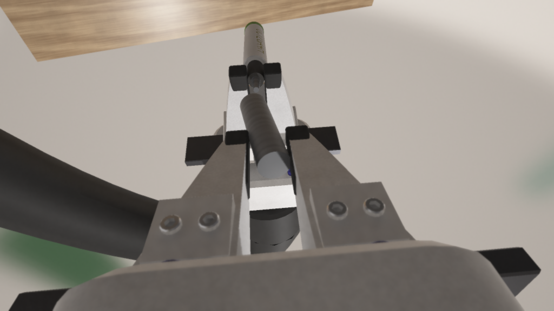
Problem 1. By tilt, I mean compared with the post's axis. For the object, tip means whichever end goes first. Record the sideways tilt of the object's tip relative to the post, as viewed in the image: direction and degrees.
Left, 9°
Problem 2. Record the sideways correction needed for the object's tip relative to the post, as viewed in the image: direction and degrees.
Right, 9°
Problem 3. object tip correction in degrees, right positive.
9
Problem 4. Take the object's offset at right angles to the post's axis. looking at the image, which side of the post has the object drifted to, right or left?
left
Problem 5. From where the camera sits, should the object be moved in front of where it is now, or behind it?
in front
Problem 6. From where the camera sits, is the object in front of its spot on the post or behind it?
behind
